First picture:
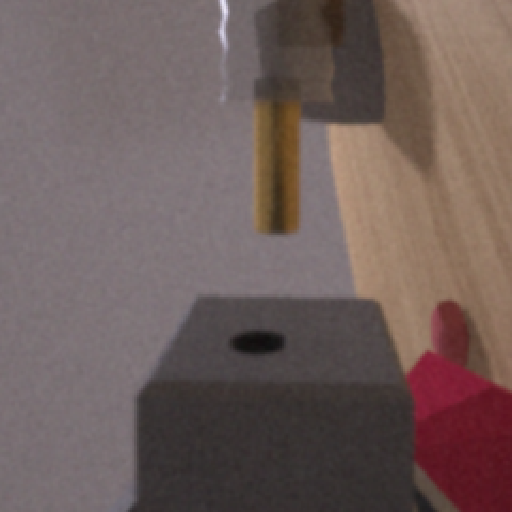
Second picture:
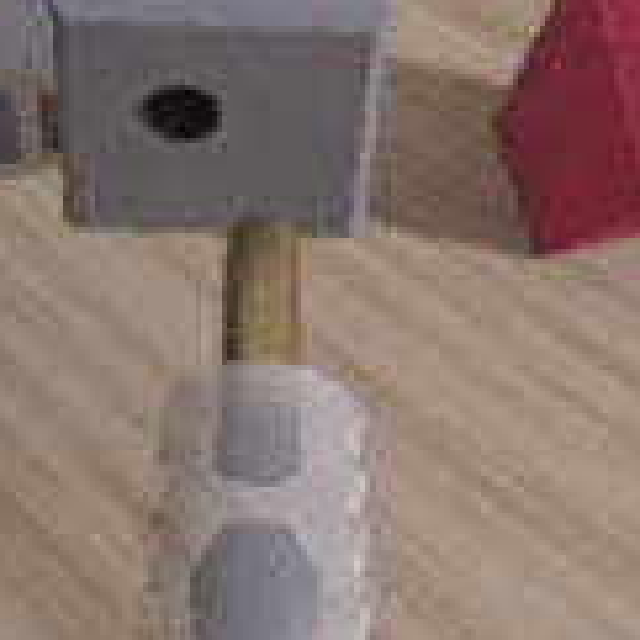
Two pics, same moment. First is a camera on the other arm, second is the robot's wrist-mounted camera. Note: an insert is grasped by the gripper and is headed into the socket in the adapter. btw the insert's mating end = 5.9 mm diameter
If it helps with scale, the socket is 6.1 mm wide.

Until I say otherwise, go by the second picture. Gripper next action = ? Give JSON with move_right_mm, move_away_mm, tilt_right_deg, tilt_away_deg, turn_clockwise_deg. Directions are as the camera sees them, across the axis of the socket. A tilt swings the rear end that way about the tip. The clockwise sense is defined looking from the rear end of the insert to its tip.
{"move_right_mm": -7.1, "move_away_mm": -1.6, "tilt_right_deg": 0, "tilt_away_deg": 0, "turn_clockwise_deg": 0}
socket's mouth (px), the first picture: [258, 342]
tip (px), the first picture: [276, 229]
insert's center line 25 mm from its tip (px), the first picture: [277, 33]
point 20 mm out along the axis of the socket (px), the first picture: [259, 171]
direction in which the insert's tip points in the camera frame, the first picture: [-0.01, 1.00, 0.04]
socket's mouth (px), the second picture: [180, 114]
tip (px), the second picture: [261, 238]
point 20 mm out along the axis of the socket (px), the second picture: [164, 310]
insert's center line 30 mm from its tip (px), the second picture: [254, 621]
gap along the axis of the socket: 11.6 mm
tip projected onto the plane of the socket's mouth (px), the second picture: [263, 131]
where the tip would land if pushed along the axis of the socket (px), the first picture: [276, 319]

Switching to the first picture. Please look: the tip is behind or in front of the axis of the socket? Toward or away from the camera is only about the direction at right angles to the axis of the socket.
behind

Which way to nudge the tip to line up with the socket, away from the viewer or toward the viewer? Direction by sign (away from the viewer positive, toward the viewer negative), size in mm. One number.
-6.9
